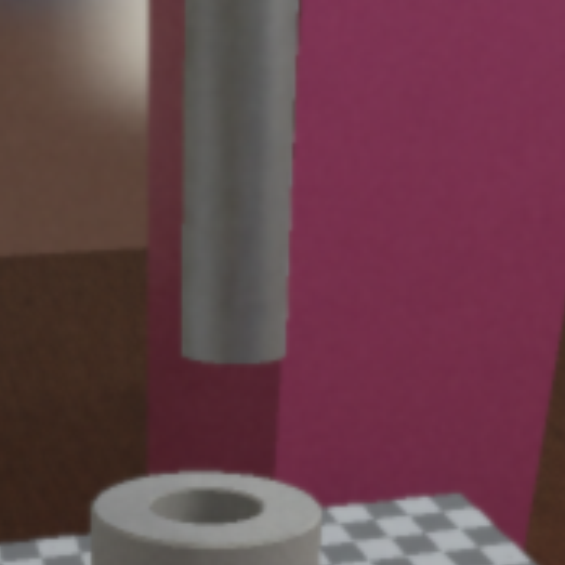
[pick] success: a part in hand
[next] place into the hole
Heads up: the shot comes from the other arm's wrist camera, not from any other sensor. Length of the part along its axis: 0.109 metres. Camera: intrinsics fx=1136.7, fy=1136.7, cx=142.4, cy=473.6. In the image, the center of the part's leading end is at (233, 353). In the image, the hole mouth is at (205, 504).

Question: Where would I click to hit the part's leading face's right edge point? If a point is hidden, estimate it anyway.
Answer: (285, 354)
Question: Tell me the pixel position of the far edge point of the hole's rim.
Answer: (206, 487)
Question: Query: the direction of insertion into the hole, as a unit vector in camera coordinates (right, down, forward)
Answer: [0.00, 0.96, 0.29]
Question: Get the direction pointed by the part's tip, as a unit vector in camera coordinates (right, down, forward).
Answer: [0.00, 0.96, 0.29]
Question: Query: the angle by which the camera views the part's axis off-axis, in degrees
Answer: 79 degrees
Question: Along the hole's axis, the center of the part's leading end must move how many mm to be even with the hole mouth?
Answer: 17 mm
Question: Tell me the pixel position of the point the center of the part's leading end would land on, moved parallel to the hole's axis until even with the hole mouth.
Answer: (229, 500)
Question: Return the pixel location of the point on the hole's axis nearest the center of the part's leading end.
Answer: (208, 356)
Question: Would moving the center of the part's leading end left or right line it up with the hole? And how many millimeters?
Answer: left, 3 mm
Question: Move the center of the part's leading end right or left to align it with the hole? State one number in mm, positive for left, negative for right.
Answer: 3
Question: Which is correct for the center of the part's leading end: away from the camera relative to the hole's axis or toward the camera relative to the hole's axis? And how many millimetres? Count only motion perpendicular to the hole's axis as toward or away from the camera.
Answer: away, 2 mm
